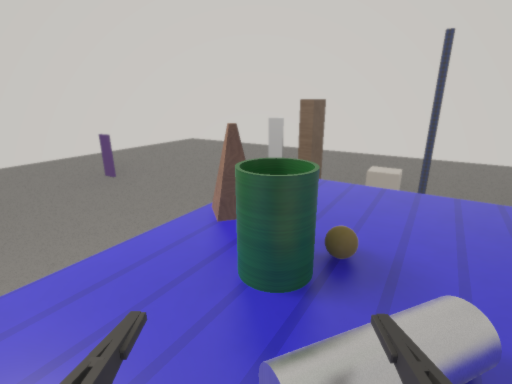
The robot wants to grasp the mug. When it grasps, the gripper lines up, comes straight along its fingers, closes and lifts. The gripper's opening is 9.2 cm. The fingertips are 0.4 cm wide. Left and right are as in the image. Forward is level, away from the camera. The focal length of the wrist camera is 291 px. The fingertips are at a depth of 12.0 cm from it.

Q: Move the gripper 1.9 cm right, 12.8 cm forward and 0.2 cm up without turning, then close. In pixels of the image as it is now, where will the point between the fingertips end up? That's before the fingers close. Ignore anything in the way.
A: (279, 204)

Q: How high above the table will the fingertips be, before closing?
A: 6.7 cm

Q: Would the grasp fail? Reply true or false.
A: false

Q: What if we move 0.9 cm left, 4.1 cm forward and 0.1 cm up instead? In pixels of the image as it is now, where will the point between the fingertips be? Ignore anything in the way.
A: (241, 261)

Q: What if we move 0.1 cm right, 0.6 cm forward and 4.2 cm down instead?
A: (259, 379)

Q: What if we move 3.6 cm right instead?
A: (346, 316)

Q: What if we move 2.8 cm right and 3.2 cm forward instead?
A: (312, 272)
